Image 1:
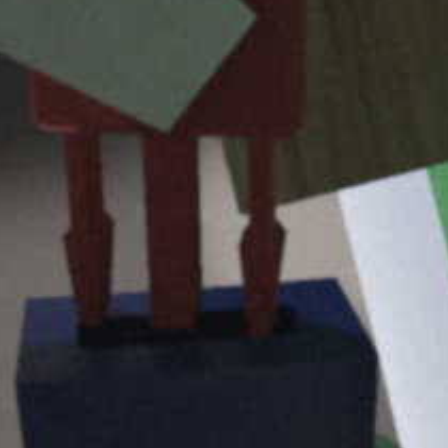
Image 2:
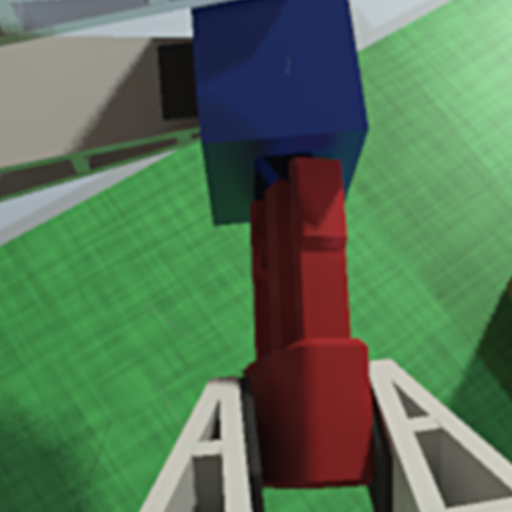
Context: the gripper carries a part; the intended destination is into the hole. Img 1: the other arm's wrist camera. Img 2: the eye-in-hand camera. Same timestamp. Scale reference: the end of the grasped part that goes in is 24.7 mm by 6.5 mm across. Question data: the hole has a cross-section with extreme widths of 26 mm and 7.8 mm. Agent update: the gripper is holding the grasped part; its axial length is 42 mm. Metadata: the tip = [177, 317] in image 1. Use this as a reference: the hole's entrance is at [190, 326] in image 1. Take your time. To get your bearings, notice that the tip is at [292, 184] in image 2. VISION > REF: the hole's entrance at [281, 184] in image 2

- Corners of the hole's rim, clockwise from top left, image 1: [77, 318], [295, 303], [308, 332], [76, 349]
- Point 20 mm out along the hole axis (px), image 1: [184, 160]
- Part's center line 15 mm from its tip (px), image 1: [173, 198]
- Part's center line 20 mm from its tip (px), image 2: [298, 324]
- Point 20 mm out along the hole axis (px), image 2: [296, 322]
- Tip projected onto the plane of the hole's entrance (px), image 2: [291, 180]
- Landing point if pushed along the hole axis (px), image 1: [177, 321]
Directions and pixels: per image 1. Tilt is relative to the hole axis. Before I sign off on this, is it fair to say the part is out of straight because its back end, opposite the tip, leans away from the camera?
No
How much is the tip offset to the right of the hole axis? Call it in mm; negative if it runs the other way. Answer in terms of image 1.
-1.4
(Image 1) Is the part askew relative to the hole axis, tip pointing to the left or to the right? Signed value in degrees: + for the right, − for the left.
0
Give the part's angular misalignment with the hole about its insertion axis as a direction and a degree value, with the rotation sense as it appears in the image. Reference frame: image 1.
clockwise 15 deg
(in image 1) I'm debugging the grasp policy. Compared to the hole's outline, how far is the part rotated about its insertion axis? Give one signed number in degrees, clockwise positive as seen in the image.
15°
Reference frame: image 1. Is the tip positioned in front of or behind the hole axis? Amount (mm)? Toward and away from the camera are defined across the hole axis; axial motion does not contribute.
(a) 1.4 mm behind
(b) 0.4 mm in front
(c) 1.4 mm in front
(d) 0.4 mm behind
a
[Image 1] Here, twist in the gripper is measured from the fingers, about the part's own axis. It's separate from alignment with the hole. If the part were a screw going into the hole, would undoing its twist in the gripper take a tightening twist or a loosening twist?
It would take a loosening twist of 15 degrees.
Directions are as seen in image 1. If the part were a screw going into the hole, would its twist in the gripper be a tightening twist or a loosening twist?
It would be a tightening twist of 15 degrees.
